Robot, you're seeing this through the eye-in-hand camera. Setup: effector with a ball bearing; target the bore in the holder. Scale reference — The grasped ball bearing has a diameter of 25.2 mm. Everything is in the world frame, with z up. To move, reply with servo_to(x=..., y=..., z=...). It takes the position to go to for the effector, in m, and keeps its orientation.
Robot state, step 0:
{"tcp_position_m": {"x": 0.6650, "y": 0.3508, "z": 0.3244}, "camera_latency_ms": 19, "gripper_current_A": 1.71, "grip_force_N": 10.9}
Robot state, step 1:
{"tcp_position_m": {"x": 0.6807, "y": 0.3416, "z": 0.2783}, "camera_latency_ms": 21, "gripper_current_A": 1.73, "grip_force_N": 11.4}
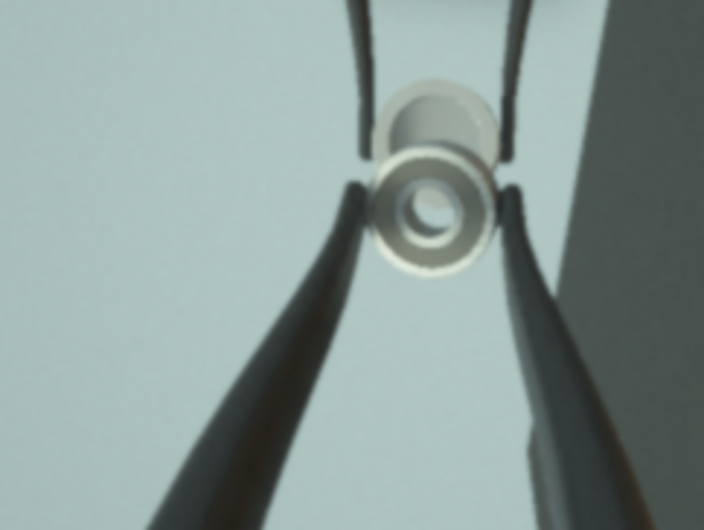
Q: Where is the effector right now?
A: {"x": 0.6807, "y": 0.3416, "z": 0.2783}
